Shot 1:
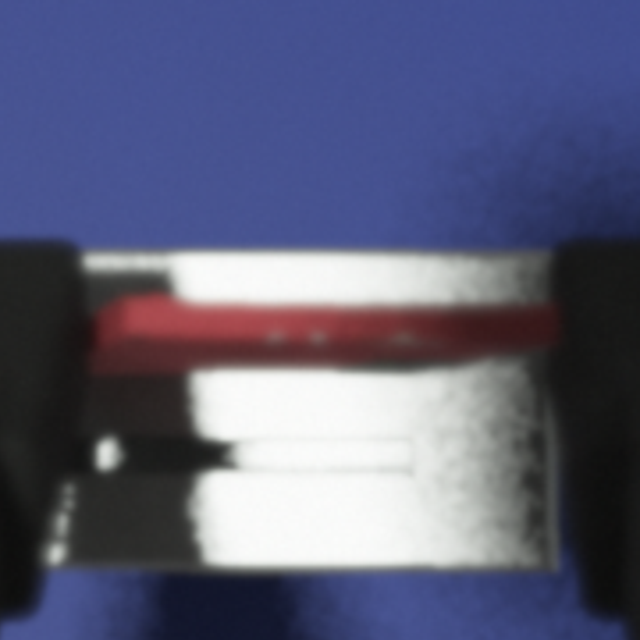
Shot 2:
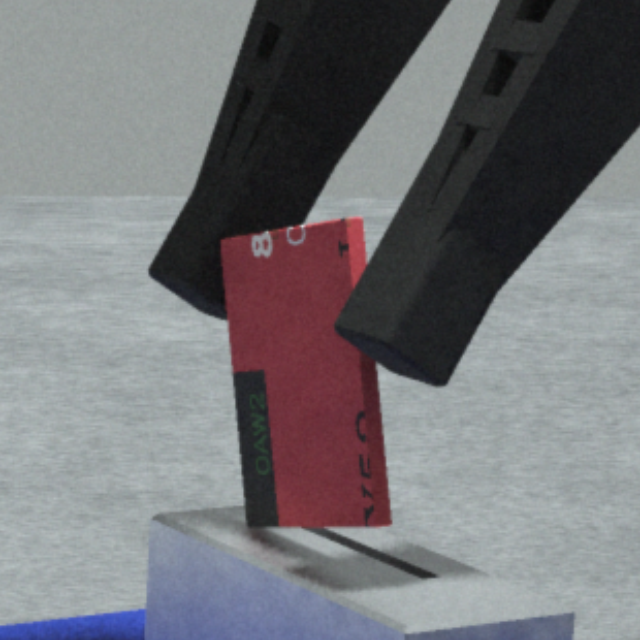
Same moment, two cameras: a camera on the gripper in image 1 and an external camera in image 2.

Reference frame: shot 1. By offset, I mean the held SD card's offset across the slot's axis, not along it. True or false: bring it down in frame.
True
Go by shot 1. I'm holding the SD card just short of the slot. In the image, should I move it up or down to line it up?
down
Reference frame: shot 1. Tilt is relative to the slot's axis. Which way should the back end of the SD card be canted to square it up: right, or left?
It should be canted left.
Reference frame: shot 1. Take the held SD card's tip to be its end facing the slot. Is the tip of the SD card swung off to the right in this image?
No.
